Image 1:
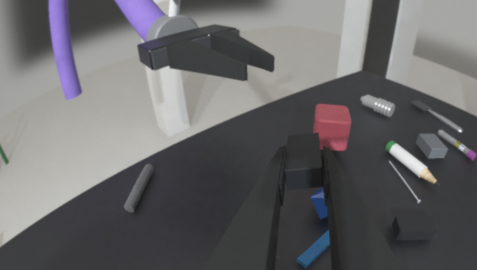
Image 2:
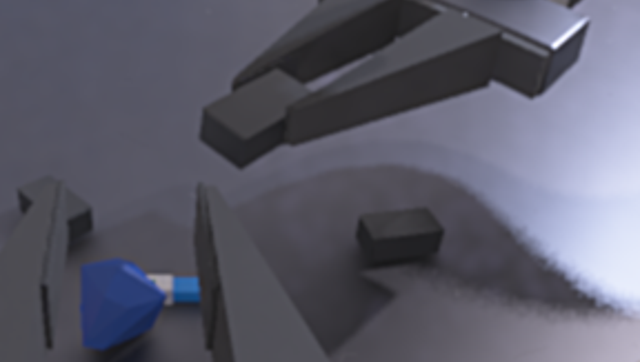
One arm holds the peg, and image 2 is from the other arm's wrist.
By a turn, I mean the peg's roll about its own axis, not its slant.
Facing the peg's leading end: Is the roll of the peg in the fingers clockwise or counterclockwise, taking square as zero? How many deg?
7 degrees clockwise
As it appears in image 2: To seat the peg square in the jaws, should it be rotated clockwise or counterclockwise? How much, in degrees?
7 degrees counterclockwise
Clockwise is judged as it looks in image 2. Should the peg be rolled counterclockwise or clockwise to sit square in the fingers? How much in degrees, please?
7 degrees counterclockwise
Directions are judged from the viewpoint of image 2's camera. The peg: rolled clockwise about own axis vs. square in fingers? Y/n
Yes
